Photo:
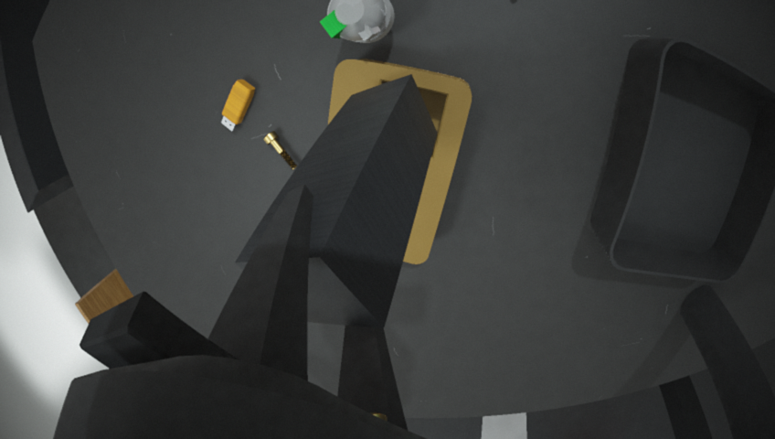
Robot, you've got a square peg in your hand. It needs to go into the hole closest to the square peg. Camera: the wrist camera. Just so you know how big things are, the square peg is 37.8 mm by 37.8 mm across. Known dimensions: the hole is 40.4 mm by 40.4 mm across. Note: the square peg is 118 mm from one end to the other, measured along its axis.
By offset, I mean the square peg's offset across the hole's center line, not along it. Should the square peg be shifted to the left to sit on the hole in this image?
No

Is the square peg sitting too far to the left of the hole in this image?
Yes

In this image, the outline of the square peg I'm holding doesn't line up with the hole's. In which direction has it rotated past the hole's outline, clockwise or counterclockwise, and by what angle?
Counterclockwise, 31.1°.

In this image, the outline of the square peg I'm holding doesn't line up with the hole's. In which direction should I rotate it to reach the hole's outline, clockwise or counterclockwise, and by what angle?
Clockwise, 31.1°.

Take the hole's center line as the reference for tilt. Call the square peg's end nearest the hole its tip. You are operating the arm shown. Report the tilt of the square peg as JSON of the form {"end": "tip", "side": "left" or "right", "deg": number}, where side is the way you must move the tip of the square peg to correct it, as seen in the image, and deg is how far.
{"end": "tip", "side": "left", "deg": 2.0}

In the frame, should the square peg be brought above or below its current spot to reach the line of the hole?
Below

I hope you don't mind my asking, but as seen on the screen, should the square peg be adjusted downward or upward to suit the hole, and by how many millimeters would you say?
Downward, 6.0 mm

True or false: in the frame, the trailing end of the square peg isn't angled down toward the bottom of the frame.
False

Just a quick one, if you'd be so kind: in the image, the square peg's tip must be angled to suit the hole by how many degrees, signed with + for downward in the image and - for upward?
+19.0°

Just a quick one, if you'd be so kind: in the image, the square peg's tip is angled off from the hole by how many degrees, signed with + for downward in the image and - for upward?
-19.0°
